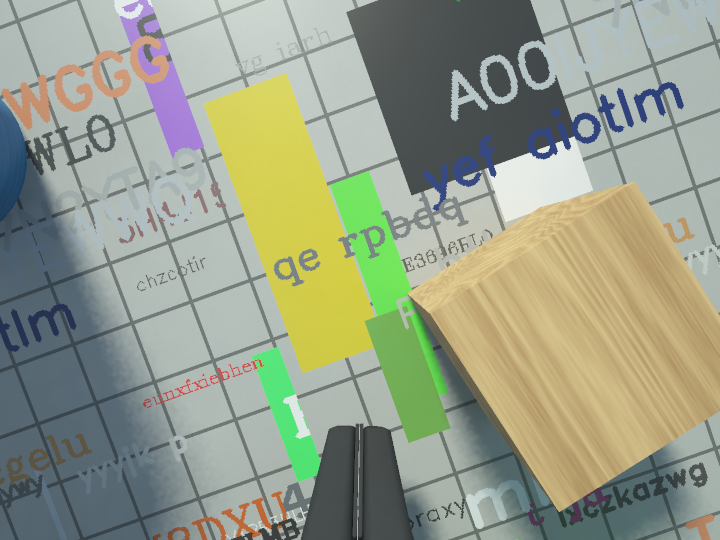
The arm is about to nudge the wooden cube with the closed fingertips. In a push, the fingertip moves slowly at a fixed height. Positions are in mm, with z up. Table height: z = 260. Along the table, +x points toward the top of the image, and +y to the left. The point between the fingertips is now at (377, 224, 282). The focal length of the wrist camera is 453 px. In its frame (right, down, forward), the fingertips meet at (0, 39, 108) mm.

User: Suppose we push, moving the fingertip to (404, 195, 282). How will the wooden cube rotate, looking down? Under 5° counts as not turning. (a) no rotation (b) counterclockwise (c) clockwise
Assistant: c

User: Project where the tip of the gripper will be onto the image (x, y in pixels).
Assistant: (481, 322)

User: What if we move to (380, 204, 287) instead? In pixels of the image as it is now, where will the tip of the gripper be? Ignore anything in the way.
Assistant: (445, 434)

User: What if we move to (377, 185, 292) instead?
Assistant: (541, 456)

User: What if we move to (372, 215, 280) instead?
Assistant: (394, 452)

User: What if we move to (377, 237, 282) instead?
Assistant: (304, 435)
